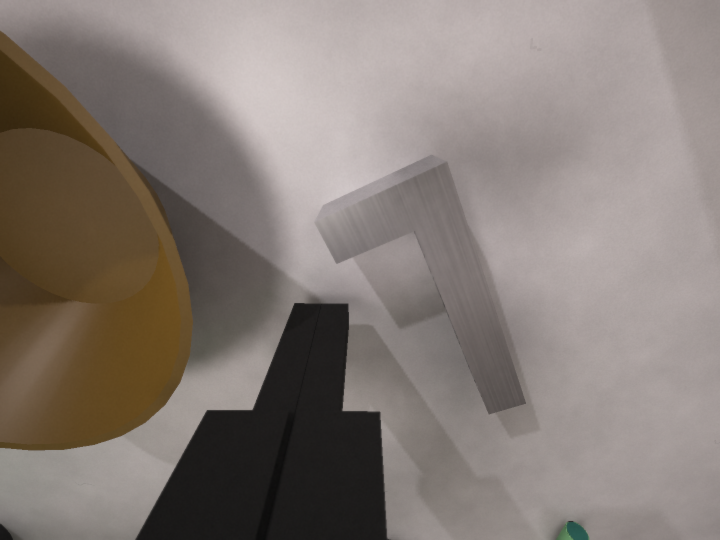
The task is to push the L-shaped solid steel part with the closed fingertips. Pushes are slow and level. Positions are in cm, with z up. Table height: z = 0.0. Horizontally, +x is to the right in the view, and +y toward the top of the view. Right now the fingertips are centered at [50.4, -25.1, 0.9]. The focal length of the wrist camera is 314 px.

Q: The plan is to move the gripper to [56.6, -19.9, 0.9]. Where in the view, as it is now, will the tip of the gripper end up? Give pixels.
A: [482, 196]

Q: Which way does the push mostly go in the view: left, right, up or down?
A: right

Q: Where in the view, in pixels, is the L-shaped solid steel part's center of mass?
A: [443, 280]

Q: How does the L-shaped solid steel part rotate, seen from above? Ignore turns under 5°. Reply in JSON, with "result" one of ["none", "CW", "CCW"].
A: {"result": "CW"}

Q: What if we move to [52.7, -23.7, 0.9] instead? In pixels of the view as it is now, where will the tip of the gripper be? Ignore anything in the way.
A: [375, 286]

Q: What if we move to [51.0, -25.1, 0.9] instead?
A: [335, 313]

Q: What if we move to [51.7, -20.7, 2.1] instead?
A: [350, 226]
